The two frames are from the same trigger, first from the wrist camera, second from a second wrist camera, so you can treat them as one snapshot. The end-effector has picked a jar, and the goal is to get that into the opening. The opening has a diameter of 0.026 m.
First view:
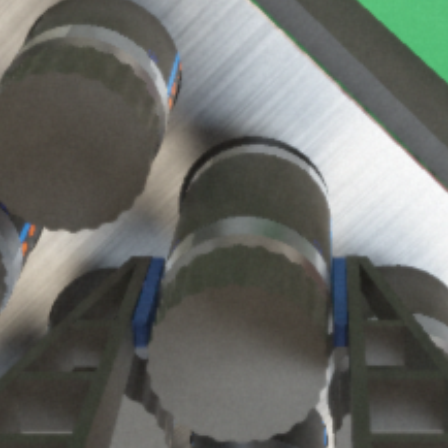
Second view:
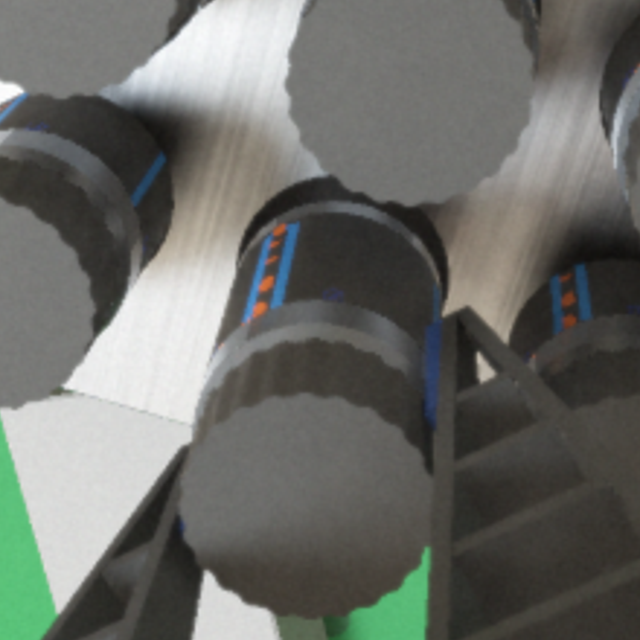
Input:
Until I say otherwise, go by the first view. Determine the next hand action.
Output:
Shift the jar 0.0007 m left and 0.0008 m farther from the camera. Then guide it straight in.
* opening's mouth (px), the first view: [254, 206]
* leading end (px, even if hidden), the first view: [258, 209]
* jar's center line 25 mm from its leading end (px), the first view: [249, 274]
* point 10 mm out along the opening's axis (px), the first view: [252, 232]
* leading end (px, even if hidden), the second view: [338, 293]
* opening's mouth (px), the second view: [342, 277]
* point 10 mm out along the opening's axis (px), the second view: [334, 307]
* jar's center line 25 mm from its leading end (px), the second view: [325, 383]
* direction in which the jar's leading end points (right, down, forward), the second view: [0.00, -0.38, 0.92]
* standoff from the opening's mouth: 0.0029 m
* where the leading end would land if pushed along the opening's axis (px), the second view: [340, 285]
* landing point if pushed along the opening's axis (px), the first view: [258, 202]
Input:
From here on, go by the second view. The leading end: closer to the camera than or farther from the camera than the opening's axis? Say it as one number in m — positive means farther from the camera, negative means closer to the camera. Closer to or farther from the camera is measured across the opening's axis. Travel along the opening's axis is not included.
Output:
0.0011
